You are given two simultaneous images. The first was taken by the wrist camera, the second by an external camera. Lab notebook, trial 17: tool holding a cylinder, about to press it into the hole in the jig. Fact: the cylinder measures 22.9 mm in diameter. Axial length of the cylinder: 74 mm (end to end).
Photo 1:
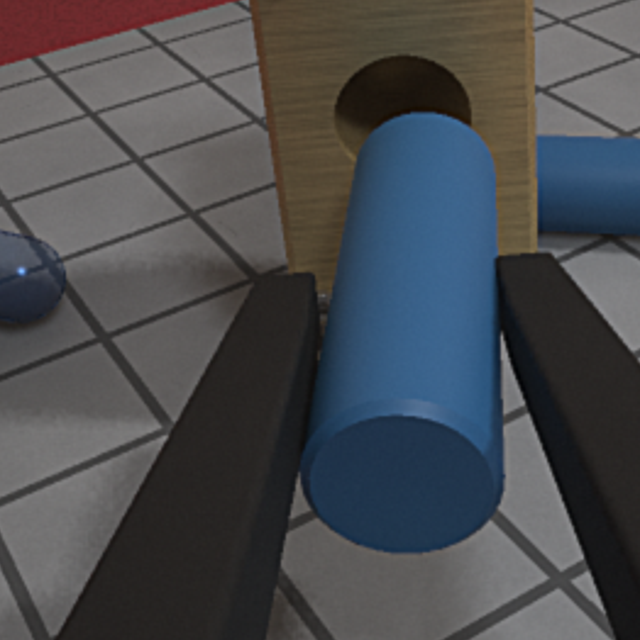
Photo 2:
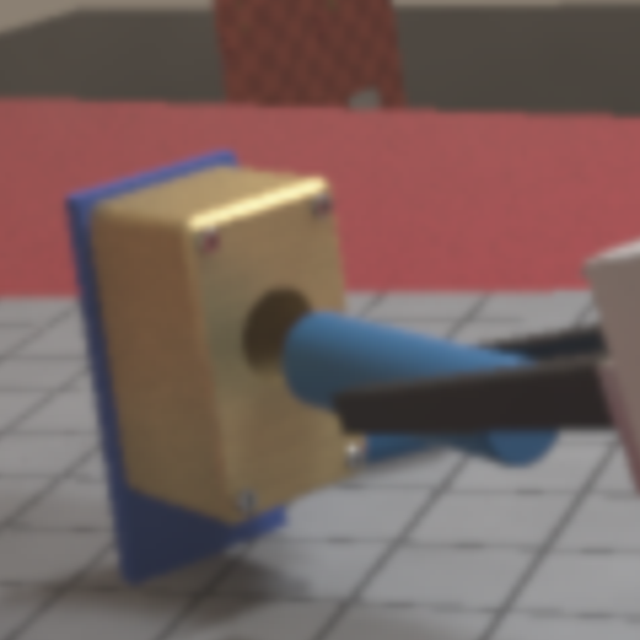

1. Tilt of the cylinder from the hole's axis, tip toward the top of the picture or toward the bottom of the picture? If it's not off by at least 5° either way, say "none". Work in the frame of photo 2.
none

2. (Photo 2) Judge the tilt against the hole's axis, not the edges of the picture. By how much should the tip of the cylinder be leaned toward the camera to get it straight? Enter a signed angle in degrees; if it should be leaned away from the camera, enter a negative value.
5°

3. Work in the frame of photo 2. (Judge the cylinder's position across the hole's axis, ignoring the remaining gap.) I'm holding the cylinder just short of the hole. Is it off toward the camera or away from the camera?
It's off away from the camera.
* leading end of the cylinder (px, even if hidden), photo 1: [424, 172]
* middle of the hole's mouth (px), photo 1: [402, 118]
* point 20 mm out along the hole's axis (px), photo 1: [408, 176]
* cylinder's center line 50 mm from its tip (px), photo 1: [411, 355]
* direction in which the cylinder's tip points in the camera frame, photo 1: [0.05, -0.50, 0.86]
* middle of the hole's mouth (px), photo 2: [280, 335]
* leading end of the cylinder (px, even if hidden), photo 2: [319, 359]
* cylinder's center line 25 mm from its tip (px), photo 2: [383, 376]
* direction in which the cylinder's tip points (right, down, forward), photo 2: [-0.43, -0.05, 0.90]
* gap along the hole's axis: 10.1 mm
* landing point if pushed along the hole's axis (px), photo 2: [292, 352]
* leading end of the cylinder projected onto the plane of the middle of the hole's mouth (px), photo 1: [421, 144]

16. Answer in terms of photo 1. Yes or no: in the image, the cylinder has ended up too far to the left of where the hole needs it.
No
